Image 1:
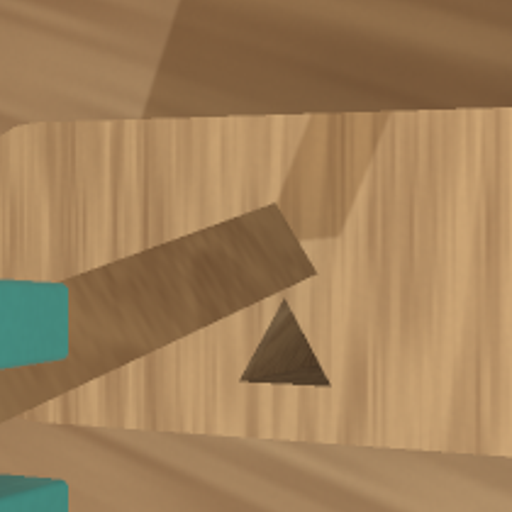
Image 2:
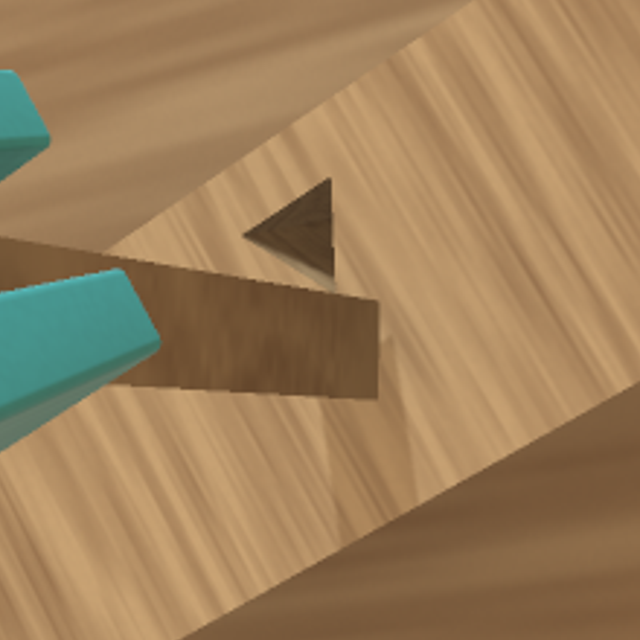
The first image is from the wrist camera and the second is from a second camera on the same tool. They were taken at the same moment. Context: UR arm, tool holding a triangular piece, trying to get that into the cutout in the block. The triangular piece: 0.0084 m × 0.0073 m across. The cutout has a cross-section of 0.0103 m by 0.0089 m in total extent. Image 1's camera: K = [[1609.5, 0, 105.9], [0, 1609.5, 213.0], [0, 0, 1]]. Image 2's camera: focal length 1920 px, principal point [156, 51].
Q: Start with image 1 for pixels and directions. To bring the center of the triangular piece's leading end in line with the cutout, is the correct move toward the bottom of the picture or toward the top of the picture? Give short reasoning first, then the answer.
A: Tip at [278, 249], cutout at [284, 355]
Gap along the axis ≈ 2.2 mm
Pushed straight in, it lands at [286, 249]
Its miss has a component of 105.1 px toward the top of the picture
Scale that way ≈ 9.72 px/mm
Offset = 105.1 / 9.72 = 10.8 mm
=> Down
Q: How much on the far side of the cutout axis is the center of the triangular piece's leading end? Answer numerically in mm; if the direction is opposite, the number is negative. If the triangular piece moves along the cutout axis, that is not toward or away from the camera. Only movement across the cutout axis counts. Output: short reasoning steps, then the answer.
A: Image 1: tip at [278, 249], cutout at [284, 355]
Image 2: tip at [352, 349], cutout at [301, 235]
Let g be the gap along the axis, d the offset away from image 1's camera, and s the offset downward in image 1
s ≈ -10.8 mm
In image 1 it looks -1.6 mm out along the axis: 0.39 g + 0.92 d + 0.08 s = -1.6
In image 2 it looks -2.3 mm out along the axis: 0.41 g - 0.81 d + 0.43 s = -2.3
Solving: g = 2.3 mm, d = -1.8 mm
=> -1.8
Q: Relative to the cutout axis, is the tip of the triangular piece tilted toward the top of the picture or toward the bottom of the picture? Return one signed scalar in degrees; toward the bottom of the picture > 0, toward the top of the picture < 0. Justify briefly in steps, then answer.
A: Tip at [278, 249]
30 mm back along its center line: [125, 313]
If it were straight, that would be at [141, 256]
The difference has a component of 54.7 px toward the bottom of the picture
At about 11.64 px/mm, that's 54.7 / 11.64 = 4.7 mm
Its rear end leans asin(4.7 / 30) = 9° that way, so its tip points toward the top of the picture
=> -9
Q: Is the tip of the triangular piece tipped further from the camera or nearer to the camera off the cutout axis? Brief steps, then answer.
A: Tip at [278, 249]
30 mm back along its center line: [125, 313]
If it were straight, that would be at [141, 256]
The difference has a component of 25.6 px further from the camera
At about 10.26 px/mm, that's 25.6 / 10.26 = 2.5 mm
Its rear end leans asin(2.5 / 30) = 5° that way, so its tip points nearer to the camera
=> Nearer
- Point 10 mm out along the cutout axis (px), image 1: [244, 363]
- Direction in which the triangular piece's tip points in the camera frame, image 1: [0.53, -0.17, 0.83]
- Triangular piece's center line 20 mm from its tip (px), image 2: [246, 337]
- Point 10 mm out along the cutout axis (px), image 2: [253, 245]
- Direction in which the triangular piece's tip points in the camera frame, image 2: [0.50, 0.18, 0.85]
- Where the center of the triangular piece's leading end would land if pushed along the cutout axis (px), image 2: [362, 346]
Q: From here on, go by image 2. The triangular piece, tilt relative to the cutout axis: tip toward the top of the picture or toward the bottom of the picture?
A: Down
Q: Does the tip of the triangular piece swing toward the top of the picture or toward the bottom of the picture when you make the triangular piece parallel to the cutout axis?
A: Up
